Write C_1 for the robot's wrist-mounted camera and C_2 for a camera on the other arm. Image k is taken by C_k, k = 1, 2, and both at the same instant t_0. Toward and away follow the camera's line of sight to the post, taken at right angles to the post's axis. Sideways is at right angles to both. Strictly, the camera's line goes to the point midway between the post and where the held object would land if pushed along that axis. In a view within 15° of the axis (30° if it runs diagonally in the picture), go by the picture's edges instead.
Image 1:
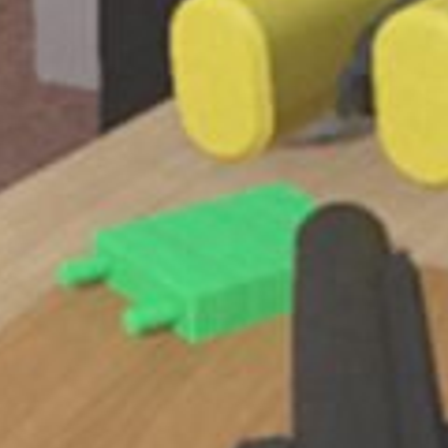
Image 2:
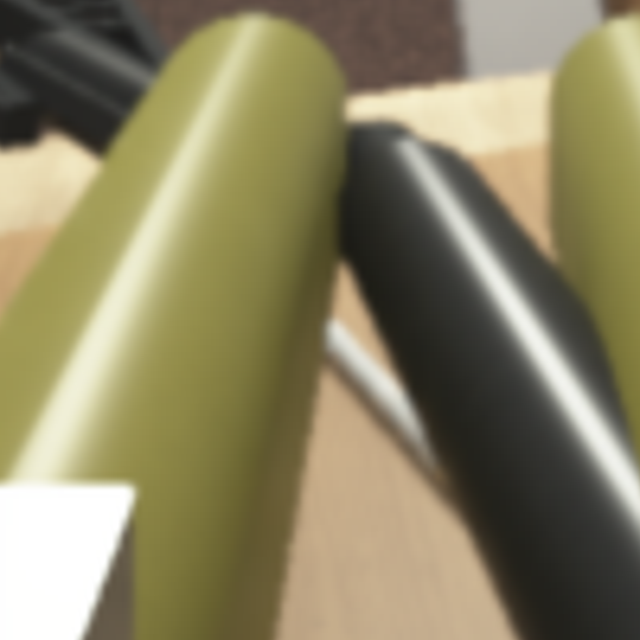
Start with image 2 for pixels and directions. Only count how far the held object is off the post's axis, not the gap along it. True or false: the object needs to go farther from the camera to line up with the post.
False

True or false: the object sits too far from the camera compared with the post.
True

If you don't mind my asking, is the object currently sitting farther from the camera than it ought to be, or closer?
farther

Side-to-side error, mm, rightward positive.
-6.9 mm

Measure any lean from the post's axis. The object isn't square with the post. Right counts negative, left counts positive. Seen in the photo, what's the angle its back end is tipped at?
18°

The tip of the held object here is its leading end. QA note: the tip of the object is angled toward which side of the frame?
Right
